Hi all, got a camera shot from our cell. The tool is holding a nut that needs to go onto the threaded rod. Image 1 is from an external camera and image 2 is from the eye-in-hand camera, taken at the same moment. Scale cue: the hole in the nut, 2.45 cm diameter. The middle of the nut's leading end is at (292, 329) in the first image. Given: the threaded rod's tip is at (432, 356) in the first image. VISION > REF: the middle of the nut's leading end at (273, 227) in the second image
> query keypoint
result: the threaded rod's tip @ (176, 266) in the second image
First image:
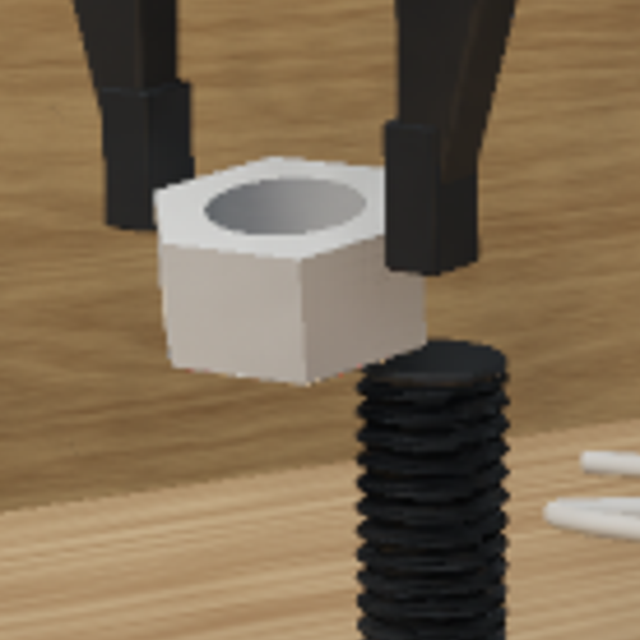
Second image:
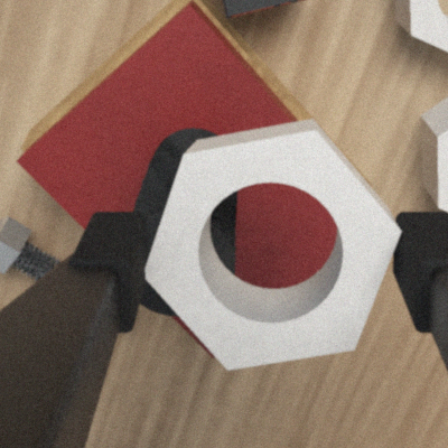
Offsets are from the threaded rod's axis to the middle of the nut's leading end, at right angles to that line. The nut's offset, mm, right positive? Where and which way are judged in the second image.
18.5 mm
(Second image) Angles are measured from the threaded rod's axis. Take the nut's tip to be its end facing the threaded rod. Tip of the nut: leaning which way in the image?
Right
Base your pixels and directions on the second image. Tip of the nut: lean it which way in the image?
Left
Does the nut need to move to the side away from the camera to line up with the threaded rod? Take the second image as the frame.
Yes
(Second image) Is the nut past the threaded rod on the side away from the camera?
No
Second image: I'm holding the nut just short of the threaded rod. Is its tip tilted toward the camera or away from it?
Away from the camera.
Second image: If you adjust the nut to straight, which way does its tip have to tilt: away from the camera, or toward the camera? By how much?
Toward the camera, 9 degrees
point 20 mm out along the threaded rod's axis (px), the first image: (432, 228)
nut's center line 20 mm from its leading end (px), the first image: (285, 208)
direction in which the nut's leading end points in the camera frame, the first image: [0.08, 0.93, 0.36]
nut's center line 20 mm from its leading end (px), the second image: (270, 253)
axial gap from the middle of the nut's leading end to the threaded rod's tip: 3.5 mm
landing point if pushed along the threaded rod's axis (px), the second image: (272, 221)
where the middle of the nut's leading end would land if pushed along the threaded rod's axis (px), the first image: (292, 351)
